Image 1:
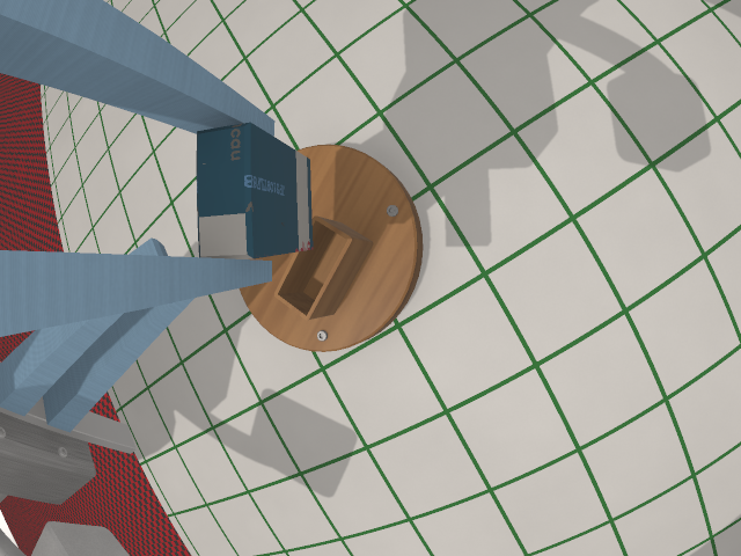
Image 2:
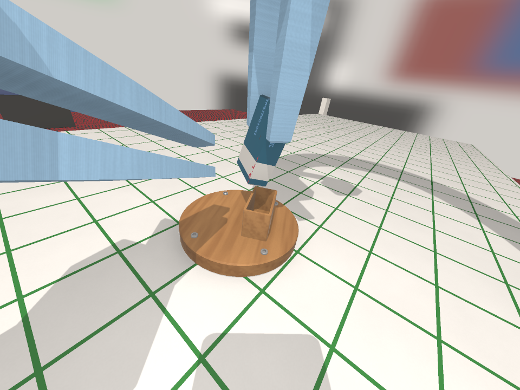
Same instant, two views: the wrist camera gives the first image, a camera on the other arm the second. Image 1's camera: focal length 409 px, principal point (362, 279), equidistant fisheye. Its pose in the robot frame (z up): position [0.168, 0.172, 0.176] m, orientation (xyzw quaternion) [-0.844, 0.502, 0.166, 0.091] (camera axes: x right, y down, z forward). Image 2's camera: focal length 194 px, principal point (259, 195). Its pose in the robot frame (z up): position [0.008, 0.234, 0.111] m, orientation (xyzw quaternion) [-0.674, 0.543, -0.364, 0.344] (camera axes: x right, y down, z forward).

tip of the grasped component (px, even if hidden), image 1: (292, 205)
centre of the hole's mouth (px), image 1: (310, 268)
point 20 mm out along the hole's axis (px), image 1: (283, 267)
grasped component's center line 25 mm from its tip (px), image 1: (268, 200)
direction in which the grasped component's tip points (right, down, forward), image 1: [0.15, -0.11, 0.98]
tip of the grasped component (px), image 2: (250, 174)
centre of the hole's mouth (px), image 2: (262, 199)
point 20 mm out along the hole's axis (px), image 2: (265, 175)
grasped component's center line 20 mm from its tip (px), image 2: (258, 152)
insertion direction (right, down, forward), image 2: [-0.12, 0.86, 0.50]
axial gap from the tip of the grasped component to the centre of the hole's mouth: 9 mm
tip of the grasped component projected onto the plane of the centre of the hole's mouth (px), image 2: (248, 184)
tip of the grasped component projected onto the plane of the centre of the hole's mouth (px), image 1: (304, 208)

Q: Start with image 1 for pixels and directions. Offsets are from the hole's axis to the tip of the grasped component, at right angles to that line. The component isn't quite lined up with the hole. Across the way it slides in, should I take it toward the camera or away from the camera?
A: toward

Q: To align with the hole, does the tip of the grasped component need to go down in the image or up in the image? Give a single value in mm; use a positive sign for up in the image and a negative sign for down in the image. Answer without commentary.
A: -23

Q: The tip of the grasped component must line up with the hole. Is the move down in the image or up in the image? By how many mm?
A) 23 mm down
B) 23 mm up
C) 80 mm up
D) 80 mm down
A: A

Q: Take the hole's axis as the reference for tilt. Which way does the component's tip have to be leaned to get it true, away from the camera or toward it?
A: Toward

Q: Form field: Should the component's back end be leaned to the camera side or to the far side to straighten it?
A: The back end should be leaned 14° to the far side.

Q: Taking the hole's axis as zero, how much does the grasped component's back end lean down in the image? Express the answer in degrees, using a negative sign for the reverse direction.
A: 3

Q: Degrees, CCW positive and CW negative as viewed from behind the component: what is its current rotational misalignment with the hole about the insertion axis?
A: 32°

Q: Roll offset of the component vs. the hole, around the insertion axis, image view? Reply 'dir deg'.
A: ccw 32

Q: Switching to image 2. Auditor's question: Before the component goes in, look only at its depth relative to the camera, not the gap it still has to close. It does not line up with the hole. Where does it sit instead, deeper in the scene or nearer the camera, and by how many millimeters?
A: Deeper in the scene, 21 mm

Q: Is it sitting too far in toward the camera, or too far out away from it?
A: Too far out away from it
